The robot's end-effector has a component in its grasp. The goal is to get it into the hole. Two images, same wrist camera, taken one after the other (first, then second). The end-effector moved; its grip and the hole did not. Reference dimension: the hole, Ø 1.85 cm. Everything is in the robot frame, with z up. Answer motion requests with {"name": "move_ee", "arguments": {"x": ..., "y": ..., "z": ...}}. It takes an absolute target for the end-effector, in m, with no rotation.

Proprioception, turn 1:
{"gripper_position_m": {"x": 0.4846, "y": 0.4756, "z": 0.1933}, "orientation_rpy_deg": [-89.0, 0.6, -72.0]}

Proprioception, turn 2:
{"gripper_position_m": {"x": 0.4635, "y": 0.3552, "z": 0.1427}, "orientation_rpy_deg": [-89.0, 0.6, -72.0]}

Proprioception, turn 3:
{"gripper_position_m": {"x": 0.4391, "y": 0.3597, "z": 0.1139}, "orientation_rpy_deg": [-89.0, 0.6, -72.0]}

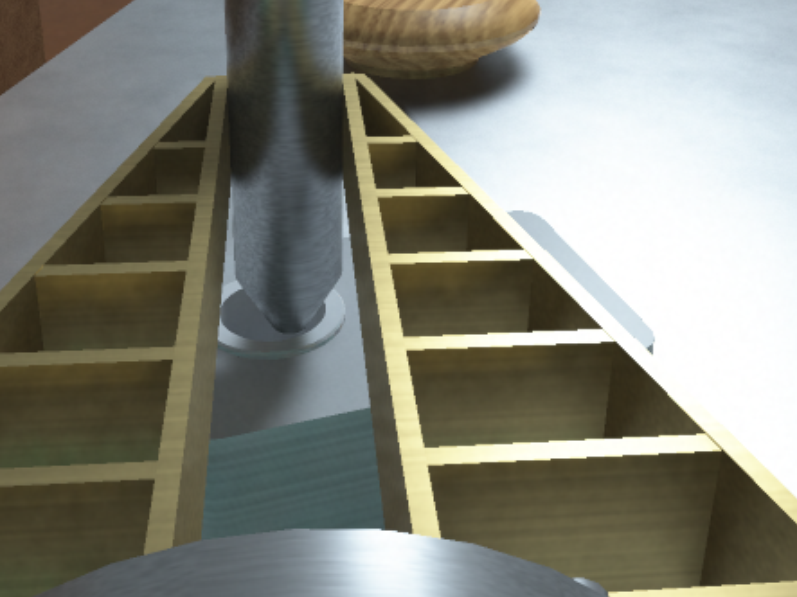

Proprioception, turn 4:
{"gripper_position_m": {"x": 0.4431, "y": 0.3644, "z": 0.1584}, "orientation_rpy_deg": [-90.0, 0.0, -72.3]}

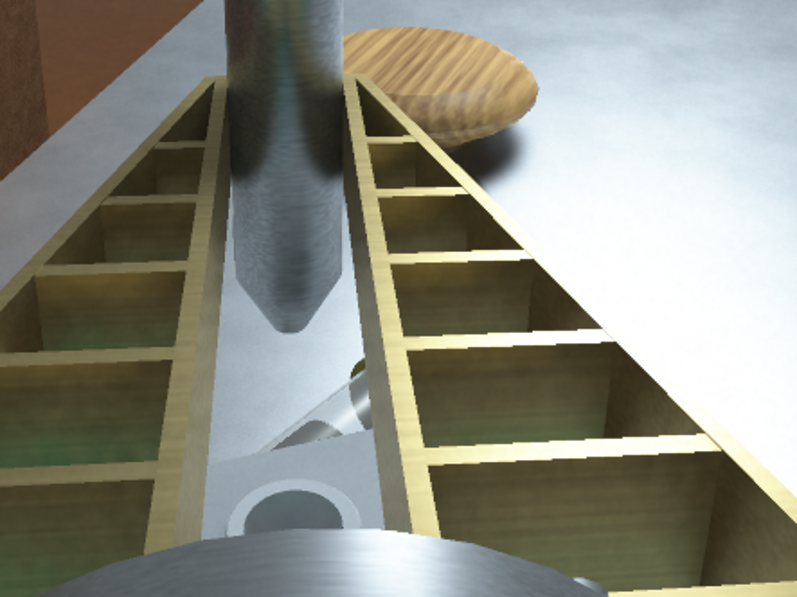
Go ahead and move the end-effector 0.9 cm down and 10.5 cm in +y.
{"name": "move_ee", "arguments": {"x": 0.4431, "y": 0.4694, "z": 0.1494}}
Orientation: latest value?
[-90.0, 0.0, -72.3]
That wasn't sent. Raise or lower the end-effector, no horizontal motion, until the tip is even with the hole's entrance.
{"name": "move_ee", "arguments": {"x": 0.4431, "y": 0.3644, "z": 0.1137}}
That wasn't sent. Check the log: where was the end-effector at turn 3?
{"x": 0.4391, "y": 0.3597, "z": 0.1139}
